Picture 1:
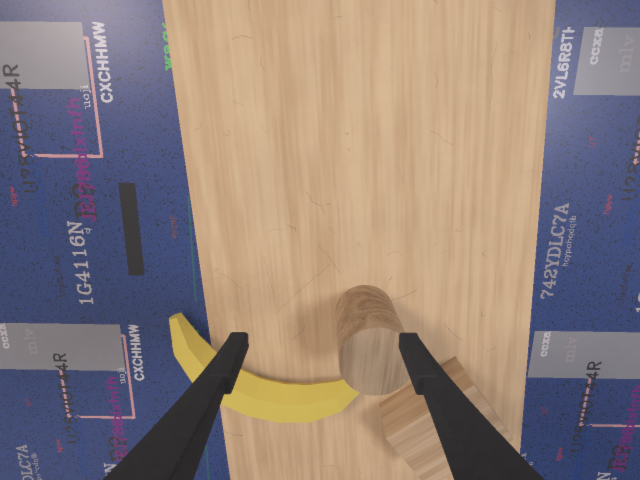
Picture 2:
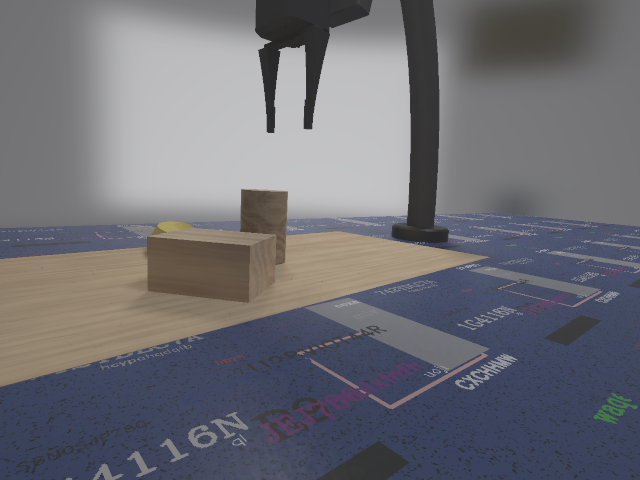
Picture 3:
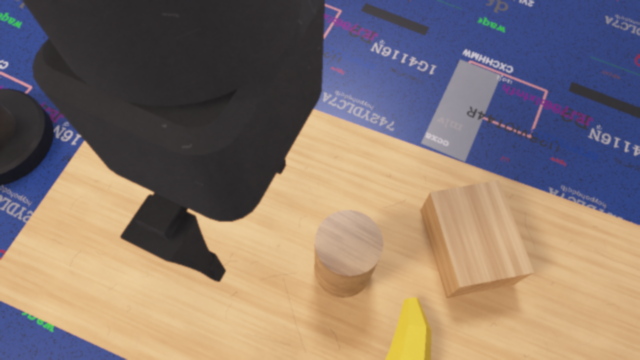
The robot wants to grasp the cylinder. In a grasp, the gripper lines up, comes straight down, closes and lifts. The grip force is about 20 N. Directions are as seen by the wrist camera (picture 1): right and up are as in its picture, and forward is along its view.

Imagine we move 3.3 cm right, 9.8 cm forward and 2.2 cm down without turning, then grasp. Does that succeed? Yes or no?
Yes
